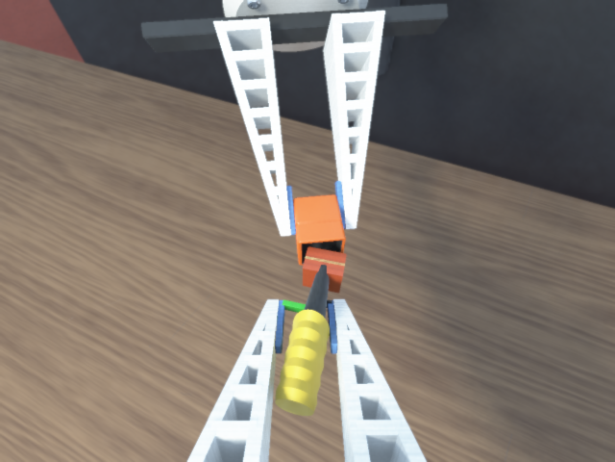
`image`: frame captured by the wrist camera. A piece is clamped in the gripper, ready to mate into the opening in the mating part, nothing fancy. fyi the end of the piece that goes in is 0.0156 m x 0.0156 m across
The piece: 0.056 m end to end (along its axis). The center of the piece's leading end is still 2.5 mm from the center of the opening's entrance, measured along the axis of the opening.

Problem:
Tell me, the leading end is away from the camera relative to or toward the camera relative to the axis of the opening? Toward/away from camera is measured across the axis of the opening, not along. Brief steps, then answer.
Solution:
Leading end at (326, 259), opening at (321, 252)
Gap along the axis ≈ 2.5 mm
Pushed straight in, it lands at (325, 254)
Its miss has a component of 2.4 px away from the camera
Scale that way ≈ 1.21 px/mm
Offset = 2.4 / 1.21 = 2.0 mm
Final answer: Away
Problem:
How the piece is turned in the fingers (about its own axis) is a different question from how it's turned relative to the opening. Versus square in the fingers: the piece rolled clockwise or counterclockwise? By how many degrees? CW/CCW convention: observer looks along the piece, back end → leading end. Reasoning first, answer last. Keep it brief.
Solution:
Across its leading end, its midline runs from (309, 256) to (343, 262)
Square in the fingers, that would run from (309, 256) to (343, 262)
So it's rolled about 0°
Final answer: 0°
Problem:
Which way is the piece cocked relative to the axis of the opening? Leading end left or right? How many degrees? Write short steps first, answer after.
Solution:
Leading end at (326, 259)
50 mm back along its center line: (298, 388)
If it were straight, that would be at (347, 391)
The difference has a component of 47.9 px left
At about 3.03 px/mm, that's 47.9 / 3.03 = 15.8 mm
Its back end leans asin(15.8 / 50) = 18° that way, so its leading end points right
Final answer: Right, 18°
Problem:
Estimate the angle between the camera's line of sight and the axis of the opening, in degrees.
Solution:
60°
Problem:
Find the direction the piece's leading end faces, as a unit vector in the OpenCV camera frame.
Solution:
[0.22, -0.80, 0.56]
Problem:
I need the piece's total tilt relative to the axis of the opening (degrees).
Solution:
19°
